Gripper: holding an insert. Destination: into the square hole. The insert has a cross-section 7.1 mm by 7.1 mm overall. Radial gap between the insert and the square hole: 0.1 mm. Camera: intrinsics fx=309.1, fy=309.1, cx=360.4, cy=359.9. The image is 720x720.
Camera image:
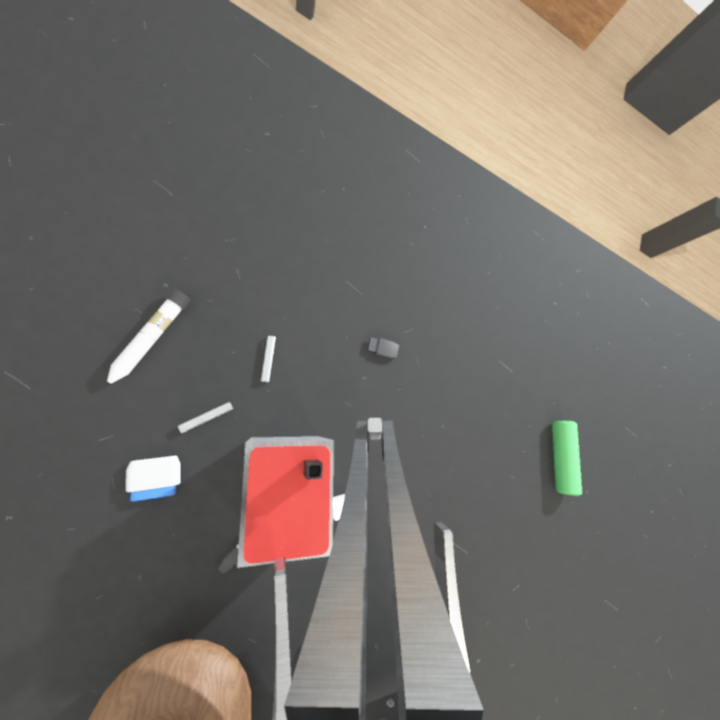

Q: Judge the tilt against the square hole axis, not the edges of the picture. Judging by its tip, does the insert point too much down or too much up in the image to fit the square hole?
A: down
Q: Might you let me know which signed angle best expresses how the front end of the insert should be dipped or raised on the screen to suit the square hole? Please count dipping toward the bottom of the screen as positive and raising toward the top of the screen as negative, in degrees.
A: -8°
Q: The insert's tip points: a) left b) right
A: b
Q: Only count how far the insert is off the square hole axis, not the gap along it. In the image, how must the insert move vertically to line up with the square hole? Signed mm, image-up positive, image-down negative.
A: -22 mm
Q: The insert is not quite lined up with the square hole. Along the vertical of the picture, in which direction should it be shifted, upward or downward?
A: Downward
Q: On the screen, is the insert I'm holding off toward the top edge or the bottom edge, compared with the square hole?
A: top
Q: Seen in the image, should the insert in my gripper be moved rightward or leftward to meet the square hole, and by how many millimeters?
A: Leftward, 37 mm
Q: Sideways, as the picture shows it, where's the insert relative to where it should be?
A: Too far right
